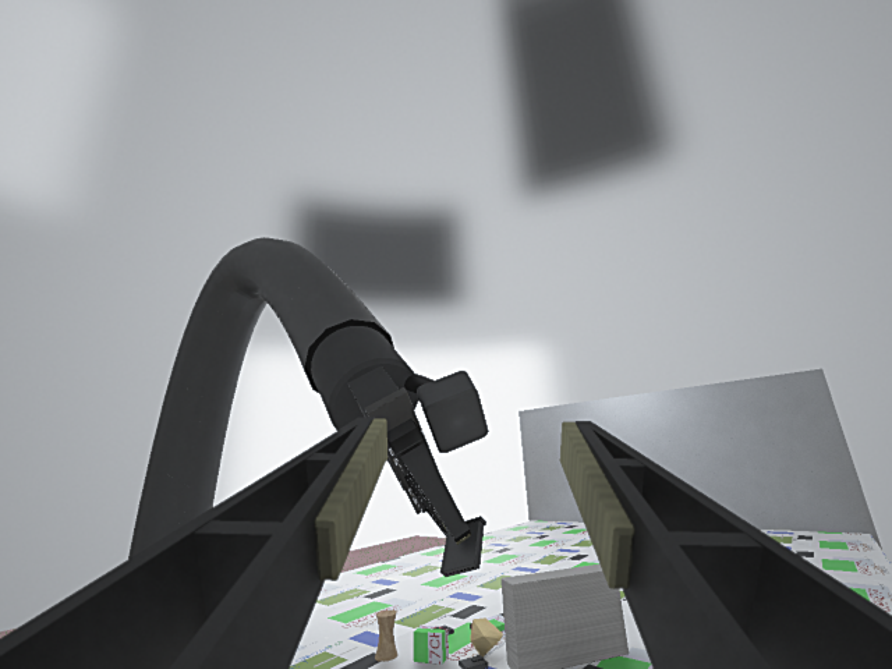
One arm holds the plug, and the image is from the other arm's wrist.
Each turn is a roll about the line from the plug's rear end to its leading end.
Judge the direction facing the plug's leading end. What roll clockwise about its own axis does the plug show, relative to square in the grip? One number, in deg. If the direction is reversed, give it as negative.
-23
